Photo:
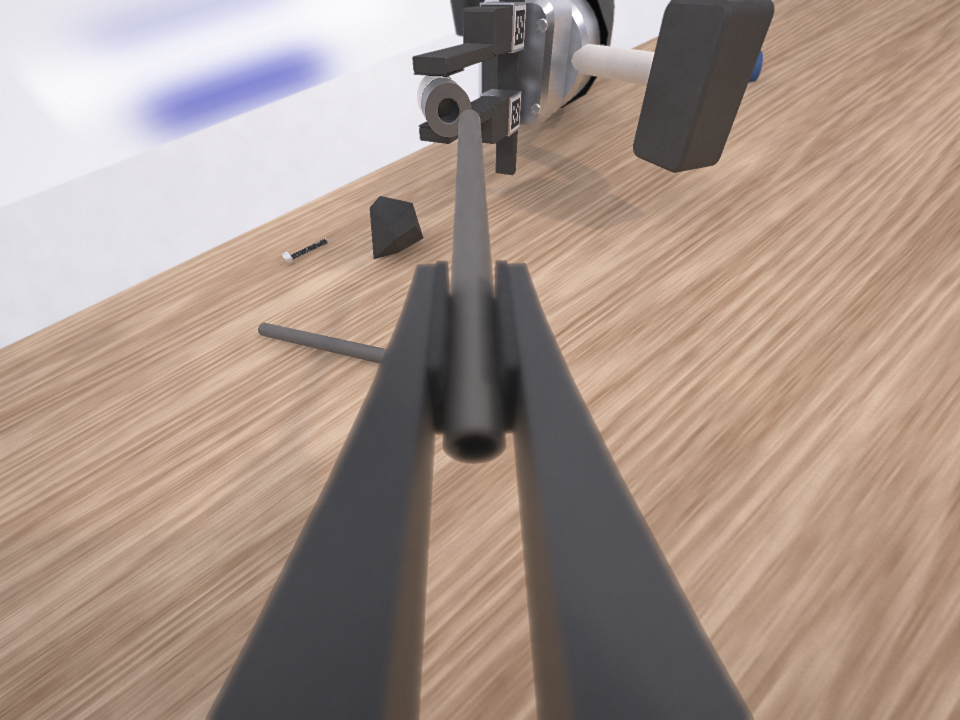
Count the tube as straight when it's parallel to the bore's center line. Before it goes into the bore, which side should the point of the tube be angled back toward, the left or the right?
It should be angled back toward the left.
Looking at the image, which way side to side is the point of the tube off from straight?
Right
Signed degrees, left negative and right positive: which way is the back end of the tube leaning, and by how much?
-12°
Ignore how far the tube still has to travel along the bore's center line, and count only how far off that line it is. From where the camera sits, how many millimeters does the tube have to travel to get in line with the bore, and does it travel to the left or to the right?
3 mm, to the left
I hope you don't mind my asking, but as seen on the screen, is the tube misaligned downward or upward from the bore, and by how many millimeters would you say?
Upward, 1 mm
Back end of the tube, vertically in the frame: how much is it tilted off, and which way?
2°, down
